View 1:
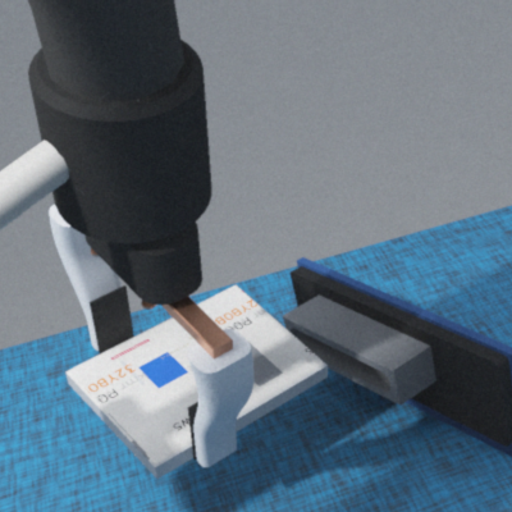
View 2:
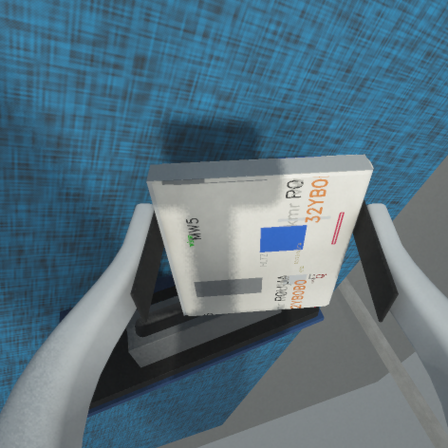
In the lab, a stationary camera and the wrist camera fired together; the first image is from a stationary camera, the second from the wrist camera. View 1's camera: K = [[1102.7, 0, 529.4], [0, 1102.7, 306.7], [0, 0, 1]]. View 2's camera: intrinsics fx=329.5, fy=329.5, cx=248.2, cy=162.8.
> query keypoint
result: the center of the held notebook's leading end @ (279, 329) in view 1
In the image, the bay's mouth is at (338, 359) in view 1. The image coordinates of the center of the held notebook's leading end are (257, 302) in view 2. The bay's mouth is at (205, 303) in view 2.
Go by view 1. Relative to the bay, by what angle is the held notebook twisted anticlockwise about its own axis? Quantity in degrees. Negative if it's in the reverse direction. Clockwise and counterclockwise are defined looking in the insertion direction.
-16

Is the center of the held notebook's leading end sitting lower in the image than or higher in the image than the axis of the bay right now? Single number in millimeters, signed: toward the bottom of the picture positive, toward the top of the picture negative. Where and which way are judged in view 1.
-25.6

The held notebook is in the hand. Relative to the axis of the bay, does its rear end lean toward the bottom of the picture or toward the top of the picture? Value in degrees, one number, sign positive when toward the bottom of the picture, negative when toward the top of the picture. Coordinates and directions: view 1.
-1

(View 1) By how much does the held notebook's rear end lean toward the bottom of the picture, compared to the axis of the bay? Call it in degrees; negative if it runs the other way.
-1

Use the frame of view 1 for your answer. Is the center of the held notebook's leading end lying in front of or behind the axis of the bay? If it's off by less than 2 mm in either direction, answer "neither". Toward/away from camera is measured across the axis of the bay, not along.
Behind

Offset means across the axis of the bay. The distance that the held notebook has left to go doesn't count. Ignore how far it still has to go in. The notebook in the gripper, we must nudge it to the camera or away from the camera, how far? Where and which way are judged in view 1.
To the camera, 10.6 mm.

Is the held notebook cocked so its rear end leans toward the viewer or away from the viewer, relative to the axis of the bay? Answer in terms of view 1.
Away

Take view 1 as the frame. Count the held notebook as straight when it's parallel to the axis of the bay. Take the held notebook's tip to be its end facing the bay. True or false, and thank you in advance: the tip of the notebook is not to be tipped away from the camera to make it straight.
False

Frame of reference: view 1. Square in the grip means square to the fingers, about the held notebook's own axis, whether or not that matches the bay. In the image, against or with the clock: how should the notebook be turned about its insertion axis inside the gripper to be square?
with the clock
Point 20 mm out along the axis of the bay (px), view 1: (304, 380)
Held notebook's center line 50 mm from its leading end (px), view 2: (259, 238)
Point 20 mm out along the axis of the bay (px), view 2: (199, 284)
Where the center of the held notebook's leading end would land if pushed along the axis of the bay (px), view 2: (258, 313)
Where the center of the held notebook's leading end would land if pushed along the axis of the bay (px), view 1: (300, 317)

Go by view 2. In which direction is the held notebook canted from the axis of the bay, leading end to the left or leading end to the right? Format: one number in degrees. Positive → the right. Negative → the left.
-2

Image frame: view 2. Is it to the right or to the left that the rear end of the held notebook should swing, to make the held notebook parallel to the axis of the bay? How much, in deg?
Left, 2 degrees

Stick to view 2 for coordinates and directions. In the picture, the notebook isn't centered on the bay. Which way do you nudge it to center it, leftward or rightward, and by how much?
Leftward, 25.6 mm

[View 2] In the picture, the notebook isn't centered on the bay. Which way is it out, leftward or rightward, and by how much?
Rightward, 25.6 mm
